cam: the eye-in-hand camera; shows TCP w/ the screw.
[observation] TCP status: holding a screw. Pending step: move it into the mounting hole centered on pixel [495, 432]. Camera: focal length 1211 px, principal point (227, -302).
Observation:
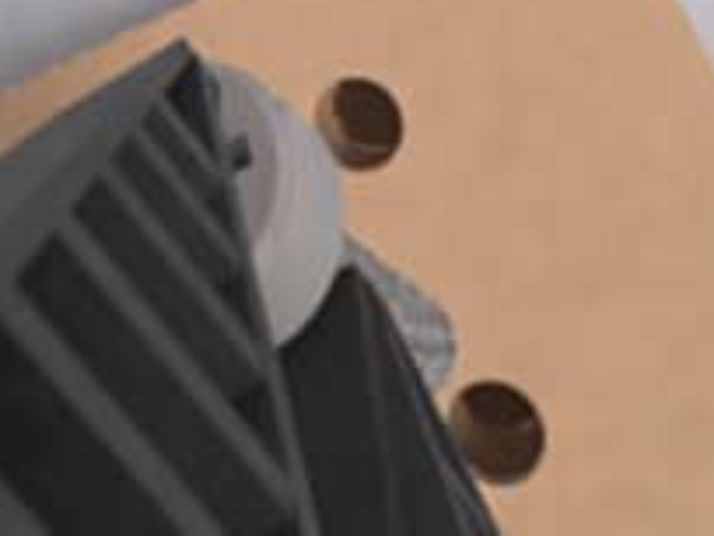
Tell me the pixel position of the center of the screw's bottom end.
(411, 349)
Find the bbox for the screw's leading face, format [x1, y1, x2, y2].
[365, 295, 459, 405]
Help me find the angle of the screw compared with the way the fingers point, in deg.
60.8°
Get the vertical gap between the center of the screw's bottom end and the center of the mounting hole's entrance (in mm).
30.9 mm
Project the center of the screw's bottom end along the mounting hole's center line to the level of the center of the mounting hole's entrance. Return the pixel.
(438, 262)
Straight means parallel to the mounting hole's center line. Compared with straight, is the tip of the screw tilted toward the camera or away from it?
The tip is tilted 25.4° away from the camera.
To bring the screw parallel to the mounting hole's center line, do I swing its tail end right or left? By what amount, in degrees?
Right, 20.9°
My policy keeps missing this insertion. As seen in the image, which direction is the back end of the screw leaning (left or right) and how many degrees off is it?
Left, 20.9 degrees
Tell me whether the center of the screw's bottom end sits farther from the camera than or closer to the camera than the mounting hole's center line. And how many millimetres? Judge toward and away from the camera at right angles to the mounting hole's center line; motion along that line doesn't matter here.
Closer, 16.4 mm
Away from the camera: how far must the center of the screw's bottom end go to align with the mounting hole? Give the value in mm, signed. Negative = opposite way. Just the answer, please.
16.4
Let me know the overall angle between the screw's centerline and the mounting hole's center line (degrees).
32.4°
